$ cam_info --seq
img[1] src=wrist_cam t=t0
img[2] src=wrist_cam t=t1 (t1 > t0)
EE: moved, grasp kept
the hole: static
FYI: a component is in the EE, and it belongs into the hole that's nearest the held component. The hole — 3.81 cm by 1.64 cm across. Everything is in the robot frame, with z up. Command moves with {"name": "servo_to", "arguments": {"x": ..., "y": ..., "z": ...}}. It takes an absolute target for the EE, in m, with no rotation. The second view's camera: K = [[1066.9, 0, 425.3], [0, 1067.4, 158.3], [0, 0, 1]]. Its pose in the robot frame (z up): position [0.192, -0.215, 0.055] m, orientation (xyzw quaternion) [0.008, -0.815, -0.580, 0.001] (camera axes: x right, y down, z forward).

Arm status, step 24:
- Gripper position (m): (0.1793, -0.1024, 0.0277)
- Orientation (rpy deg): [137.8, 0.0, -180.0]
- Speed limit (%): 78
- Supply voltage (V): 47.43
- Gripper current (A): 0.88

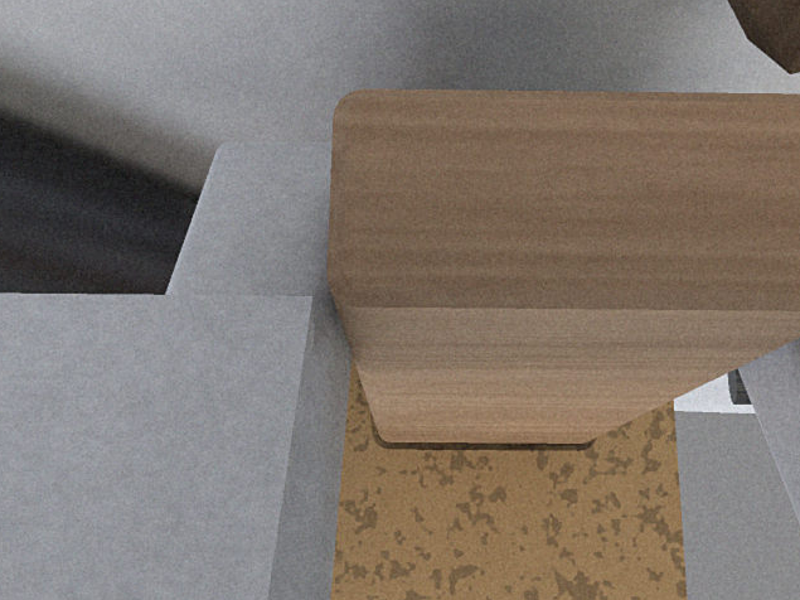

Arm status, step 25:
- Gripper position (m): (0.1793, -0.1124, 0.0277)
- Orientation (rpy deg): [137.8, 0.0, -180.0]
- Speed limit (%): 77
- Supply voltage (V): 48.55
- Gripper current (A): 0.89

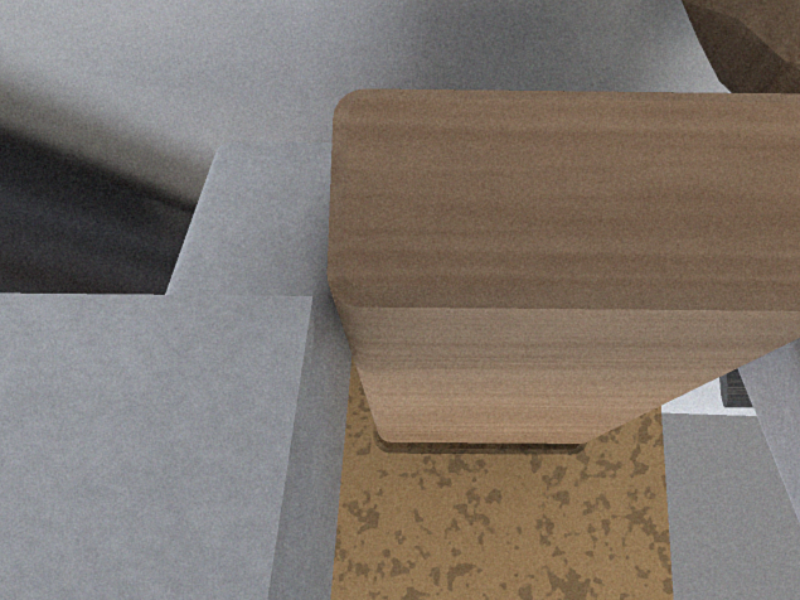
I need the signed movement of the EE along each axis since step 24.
(0.0000, -0.0100, 0.0000)
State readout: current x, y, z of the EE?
(0.1793, -0.1124, 0.0277)
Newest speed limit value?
77%
